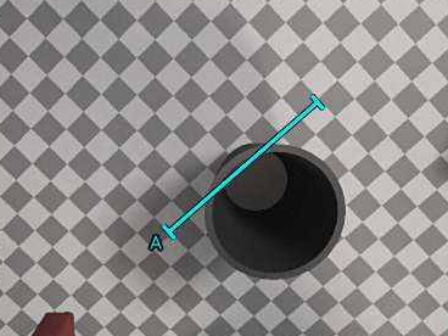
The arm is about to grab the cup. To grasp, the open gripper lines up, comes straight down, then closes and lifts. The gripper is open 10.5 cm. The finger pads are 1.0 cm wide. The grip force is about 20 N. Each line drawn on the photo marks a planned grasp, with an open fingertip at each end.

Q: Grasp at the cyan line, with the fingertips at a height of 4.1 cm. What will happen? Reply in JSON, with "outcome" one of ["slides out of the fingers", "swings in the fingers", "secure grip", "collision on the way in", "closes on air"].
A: {"outcome": "secure grip"}
